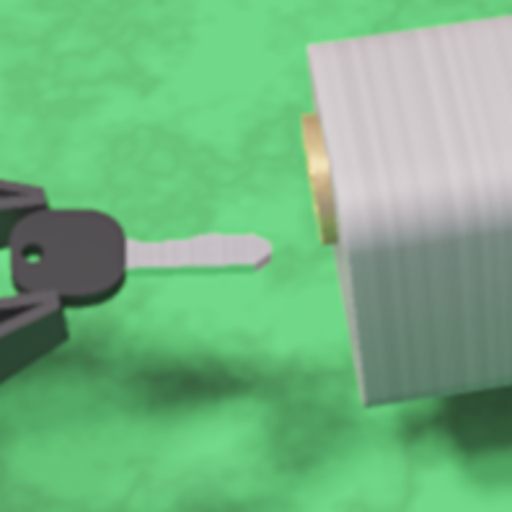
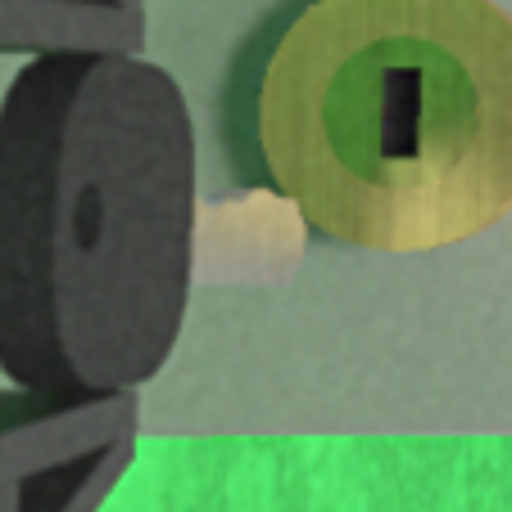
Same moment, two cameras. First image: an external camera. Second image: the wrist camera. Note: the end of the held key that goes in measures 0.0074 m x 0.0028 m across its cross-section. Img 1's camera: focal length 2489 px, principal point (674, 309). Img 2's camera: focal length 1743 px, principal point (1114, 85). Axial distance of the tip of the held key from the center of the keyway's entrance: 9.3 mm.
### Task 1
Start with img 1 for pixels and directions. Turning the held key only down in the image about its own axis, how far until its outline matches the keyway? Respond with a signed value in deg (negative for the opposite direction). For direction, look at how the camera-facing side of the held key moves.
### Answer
0
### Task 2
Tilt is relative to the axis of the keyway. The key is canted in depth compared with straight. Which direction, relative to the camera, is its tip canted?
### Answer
Away from the camera
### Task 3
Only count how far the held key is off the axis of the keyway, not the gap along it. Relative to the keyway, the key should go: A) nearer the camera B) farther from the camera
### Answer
B
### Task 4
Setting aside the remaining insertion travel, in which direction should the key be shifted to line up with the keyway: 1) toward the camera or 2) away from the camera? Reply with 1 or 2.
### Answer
2
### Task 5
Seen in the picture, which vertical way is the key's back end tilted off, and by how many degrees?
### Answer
Up, 8°
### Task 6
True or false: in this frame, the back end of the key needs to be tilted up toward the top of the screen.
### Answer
False
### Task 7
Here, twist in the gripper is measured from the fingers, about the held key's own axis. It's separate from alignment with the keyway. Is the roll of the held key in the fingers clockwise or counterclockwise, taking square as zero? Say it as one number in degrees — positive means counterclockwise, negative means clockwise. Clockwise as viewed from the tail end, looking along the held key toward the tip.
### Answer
0
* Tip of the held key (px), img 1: (270, 252)
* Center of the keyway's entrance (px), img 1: (311, 180)
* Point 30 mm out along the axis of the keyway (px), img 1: (144, 206)
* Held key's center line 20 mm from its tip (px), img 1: (157, 255)
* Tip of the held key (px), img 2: (286, 239)
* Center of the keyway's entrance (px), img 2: (401, 112)
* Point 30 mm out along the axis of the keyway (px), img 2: (239, 102)
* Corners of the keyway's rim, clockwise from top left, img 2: (382, 67), (421, 67), (419, 158), (380, 158)
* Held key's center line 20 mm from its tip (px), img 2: (193, 230)
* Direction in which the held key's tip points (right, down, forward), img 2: [-0.14, 0.12, 0.98]
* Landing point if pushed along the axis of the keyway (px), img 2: (333, 234)
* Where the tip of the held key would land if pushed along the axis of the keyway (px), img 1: (322, 244)
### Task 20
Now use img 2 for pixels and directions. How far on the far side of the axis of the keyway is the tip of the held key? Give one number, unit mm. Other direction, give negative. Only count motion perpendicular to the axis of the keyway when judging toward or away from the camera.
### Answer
6
